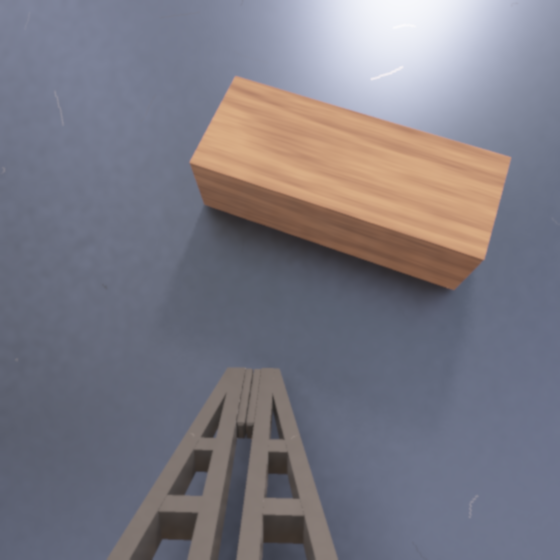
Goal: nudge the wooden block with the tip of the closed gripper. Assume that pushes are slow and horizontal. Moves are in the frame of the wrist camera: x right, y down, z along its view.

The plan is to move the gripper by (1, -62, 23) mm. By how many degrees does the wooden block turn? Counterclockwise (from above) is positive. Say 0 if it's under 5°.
-22

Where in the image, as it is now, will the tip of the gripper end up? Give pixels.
(262, 157)

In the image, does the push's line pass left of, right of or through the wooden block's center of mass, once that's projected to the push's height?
Left of it

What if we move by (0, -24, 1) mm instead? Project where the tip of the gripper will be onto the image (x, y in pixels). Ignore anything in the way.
(254, 283)

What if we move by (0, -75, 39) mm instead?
(260, 131)

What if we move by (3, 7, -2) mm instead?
(266, 406)

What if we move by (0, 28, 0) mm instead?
(253, 484)

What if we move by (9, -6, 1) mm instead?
(288, 351)
